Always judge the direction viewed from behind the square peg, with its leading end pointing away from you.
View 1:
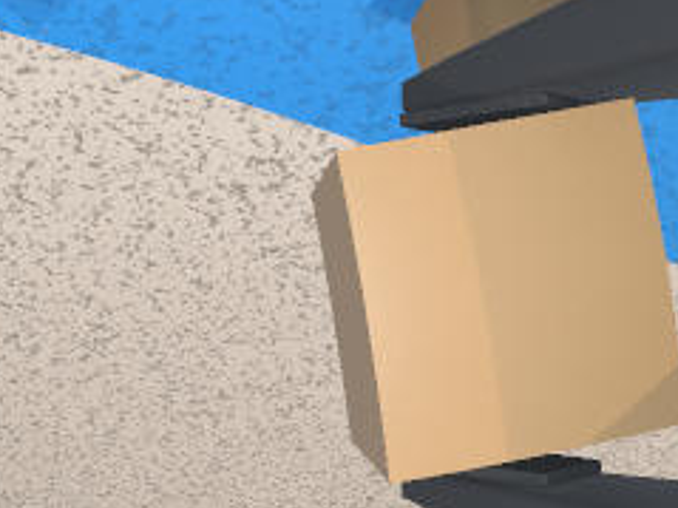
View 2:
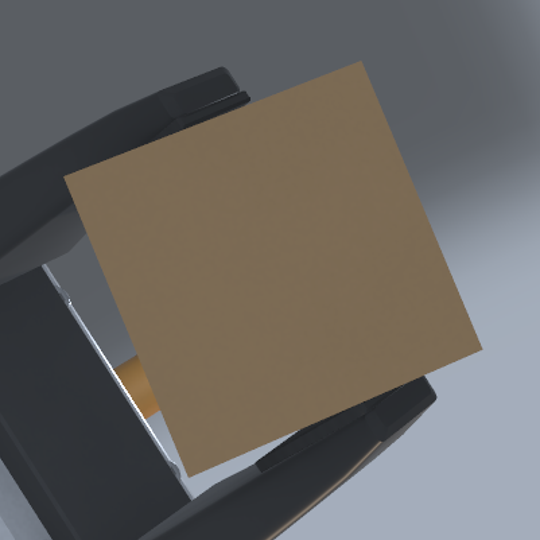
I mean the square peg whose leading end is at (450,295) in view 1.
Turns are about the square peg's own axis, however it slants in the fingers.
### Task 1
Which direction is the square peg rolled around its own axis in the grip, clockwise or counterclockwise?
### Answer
counterclockwise
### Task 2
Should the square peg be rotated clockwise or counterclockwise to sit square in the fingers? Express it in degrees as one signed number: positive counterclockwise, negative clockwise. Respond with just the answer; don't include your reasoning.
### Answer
-10
